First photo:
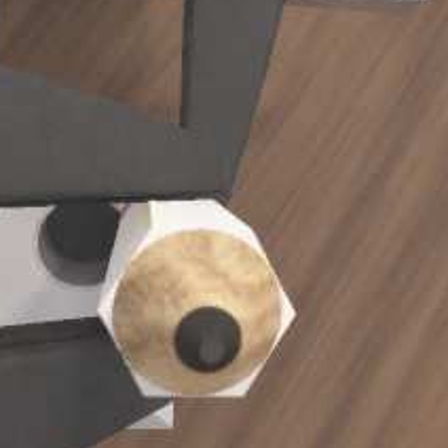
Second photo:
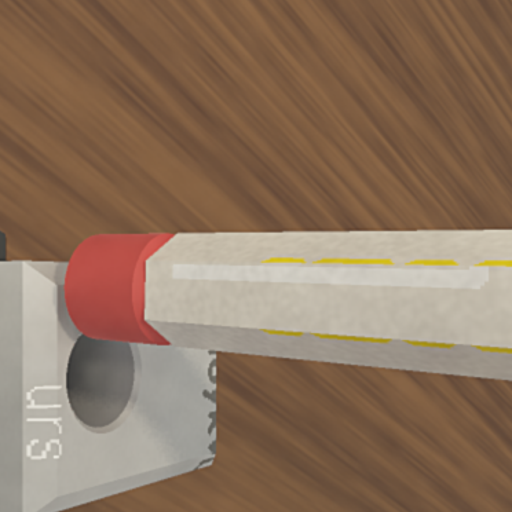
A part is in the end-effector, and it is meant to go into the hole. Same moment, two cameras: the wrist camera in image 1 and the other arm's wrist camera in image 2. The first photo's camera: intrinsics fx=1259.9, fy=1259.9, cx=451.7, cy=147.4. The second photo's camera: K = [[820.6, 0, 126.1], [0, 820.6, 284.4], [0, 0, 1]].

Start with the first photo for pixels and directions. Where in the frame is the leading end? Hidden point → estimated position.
[165, 217]

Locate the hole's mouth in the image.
[84, 242]

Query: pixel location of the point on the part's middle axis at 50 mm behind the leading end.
[176, 249]

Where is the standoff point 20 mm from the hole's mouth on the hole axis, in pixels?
[82, 258]

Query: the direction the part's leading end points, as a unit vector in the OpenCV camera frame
[-0.24, 0.00, 0.97]

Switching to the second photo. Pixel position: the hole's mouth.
[105, 375]

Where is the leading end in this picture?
[94, 286]

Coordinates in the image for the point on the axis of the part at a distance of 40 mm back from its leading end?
[495, 304]

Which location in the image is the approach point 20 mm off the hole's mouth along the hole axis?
[266, 390]

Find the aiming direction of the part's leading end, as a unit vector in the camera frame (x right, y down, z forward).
[-0.76, -0.03, 0.64]

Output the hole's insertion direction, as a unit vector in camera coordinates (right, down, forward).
[-0.77, 0.00, 0.64]

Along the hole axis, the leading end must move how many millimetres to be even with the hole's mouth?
1.5 mm

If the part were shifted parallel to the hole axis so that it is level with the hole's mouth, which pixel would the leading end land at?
[83, 286]

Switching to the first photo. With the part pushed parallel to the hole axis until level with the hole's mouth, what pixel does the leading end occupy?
[164, 216]

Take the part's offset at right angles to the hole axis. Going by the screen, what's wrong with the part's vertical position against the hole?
It's high

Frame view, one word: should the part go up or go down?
down

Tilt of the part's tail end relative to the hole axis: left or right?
Left

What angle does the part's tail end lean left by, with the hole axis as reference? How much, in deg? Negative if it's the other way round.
2

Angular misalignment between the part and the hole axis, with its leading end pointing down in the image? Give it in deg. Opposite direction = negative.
1

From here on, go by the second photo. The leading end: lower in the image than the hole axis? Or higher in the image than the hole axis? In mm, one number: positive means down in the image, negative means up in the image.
-9.5

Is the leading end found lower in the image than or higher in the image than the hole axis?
Higher

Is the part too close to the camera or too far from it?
Too close

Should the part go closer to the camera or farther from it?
Farther
